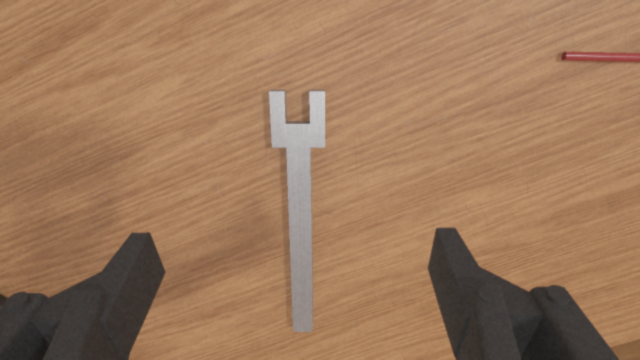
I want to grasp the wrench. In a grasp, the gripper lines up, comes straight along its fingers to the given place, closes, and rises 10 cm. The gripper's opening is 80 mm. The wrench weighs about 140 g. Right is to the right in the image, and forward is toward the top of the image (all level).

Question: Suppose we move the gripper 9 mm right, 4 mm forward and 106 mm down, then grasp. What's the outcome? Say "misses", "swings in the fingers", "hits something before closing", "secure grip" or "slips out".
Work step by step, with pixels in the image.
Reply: Open fingertips: (251, 143) and (397, 140)
Their height above the table: 5 mm
Way in: clear.
The fingers overlap it by 5 mm from their tips.
Width at the pads: 29 mm
Once gripped, the pads press on it head-on.
Weight: about 140 g
Center of mass: (300, 212)
The pads can hold that.
Answer: secure grip

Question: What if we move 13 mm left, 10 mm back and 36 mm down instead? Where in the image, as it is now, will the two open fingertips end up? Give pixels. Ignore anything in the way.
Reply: (166, 224) and (370, 221)

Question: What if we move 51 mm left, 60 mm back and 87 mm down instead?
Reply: (147, 262) and (289, 260)

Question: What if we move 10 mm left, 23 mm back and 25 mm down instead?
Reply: (167, 270) and (379, 267)

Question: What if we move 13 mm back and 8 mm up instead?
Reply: (153, 307) and (434, 304)
